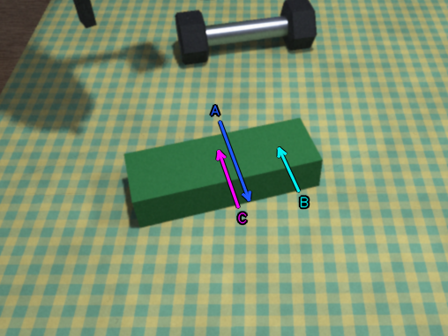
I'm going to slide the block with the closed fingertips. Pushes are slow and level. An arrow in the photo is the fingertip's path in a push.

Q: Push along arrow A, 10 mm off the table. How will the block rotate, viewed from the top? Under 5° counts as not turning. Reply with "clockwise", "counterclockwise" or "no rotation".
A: clockwise
